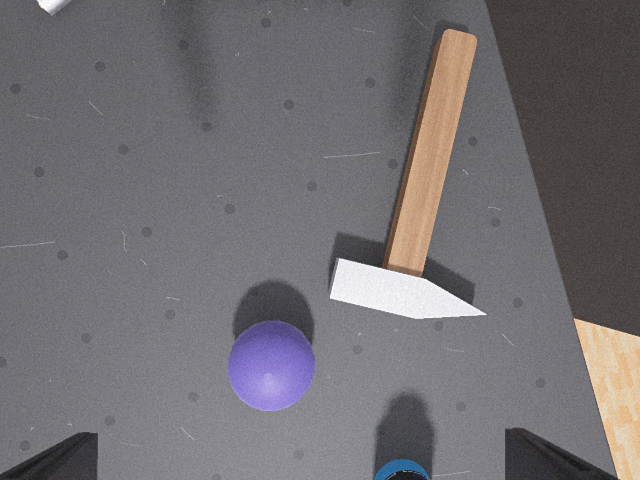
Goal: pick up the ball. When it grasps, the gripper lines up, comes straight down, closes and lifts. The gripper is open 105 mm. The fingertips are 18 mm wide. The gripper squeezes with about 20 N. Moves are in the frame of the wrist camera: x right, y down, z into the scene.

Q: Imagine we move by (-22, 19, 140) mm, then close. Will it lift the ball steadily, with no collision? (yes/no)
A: no

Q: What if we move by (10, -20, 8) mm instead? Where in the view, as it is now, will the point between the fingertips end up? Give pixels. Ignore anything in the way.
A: (341, 376)

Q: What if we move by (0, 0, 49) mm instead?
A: (308, 398)

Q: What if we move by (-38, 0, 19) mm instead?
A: (180, 432)

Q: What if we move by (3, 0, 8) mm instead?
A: (316, 449)
